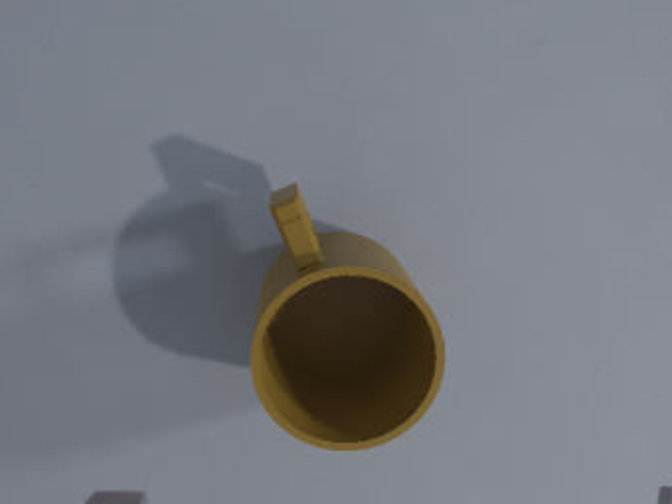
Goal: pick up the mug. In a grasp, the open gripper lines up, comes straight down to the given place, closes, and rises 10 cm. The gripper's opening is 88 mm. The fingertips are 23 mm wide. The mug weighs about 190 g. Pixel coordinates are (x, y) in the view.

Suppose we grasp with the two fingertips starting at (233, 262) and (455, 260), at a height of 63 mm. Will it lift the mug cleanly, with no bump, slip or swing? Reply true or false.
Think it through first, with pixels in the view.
Way in: clear.
The fingers overlap it by 18 mm from their tips.
Width at the pads: 57 mm
Once gripped, the pads press on it head-on.
Weight: about 190 g
Center of mass: (335, 316), 27 mm horizontally from the middle of where it's gripped
The pads can hold that.
Answer: true
